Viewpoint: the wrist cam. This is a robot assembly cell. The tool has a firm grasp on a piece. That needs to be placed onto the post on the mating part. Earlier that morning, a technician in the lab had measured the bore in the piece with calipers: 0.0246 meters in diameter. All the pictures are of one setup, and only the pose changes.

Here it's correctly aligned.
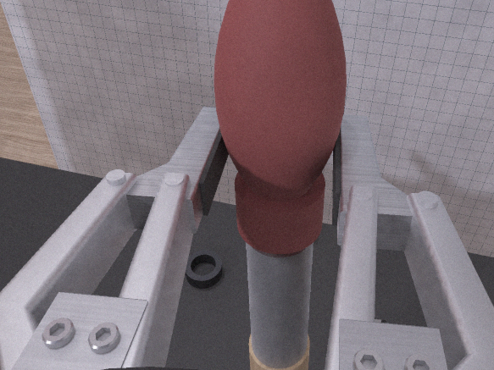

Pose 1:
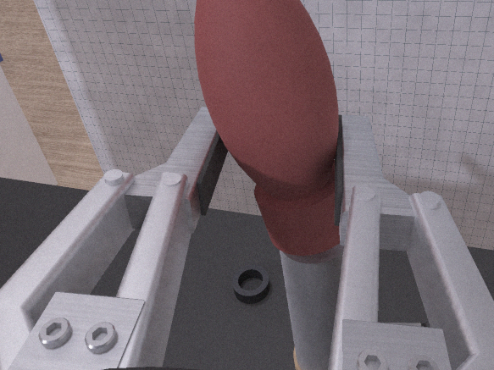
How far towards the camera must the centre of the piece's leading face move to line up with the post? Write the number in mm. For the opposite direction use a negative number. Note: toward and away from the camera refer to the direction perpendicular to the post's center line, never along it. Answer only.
0.1
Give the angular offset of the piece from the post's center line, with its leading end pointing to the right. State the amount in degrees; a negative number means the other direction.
9
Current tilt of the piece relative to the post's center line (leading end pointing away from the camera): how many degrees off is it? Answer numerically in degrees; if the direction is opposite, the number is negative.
-3
